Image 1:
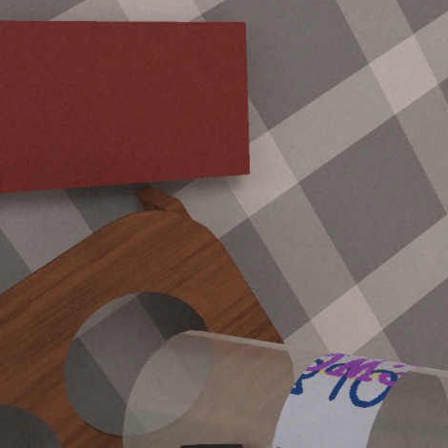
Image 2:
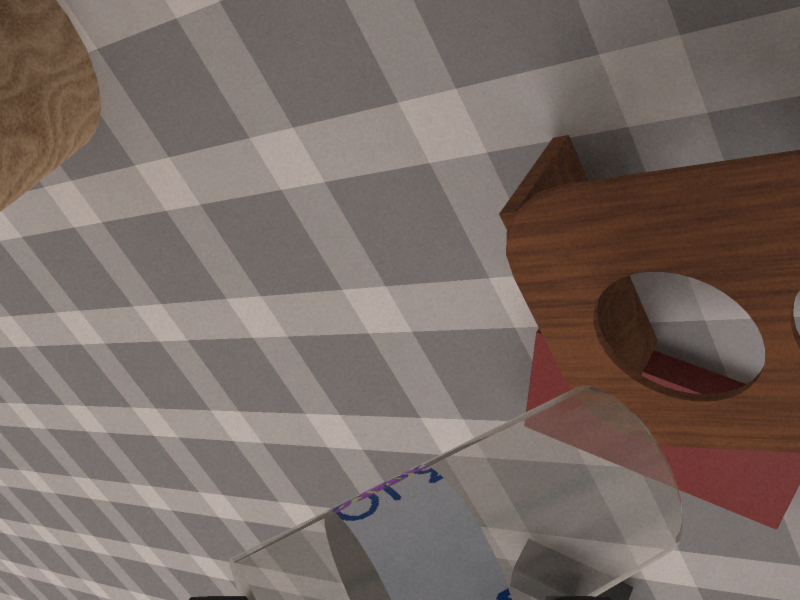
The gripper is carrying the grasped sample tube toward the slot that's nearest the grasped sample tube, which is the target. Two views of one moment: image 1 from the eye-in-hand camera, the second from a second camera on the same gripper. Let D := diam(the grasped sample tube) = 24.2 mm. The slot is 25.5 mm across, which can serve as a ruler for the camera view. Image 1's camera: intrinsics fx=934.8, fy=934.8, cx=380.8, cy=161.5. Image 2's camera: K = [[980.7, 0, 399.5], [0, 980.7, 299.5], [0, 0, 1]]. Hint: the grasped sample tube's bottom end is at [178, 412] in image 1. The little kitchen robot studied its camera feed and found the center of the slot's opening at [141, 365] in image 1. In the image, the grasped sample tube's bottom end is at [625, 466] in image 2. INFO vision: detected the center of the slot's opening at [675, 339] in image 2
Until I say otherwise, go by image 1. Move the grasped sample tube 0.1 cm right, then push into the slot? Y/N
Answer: No. Tilt the grasped sample tube's tail end 31.9° left, pivoting on its tip. Then make that move, and slide it straight in.
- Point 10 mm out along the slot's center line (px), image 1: [157, 383]
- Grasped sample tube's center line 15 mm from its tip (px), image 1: [260, 430]
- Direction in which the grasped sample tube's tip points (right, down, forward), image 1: [-0.87, -0.04, 0.49]
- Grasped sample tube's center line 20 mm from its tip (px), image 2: [498, 534]
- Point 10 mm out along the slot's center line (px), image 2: [654, 386]
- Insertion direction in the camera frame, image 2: [0.48, -0.64, 0.61]
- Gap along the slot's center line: 2.5 cm
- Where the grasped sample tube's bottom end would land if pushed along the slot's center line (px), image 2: [681, 342]
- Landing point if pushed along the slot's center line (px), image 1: [136, 364]
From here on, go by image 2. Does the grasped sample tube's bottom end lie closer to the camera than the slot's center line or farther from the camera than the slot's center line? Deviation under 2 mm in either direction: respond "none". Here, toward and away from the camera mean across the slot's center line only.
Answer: none
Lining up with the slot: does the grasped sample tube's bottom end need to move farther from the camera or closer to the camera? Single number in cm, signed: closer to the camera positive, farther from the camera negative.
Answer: 0.0
